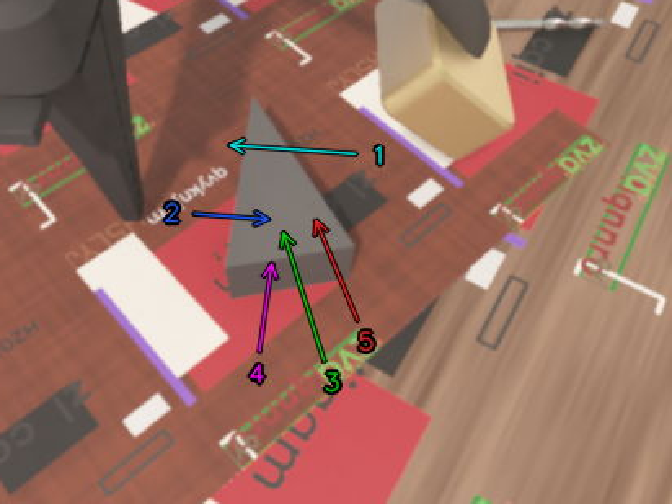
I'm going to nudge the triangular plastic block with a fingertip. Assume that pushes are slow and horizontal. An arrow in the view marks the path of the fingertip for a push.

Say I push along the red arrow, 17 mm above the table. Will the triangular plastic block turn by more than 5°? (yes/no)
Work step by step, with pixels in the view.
The push goes from [357, 320] to [316, 220].
In the view, it goes mostly up.
The center of mass is at [276, 215].
The push's line passes right of the center of mass.
Pushing up, right of the center of mass, turns it counterclockwise.
Answer: yes
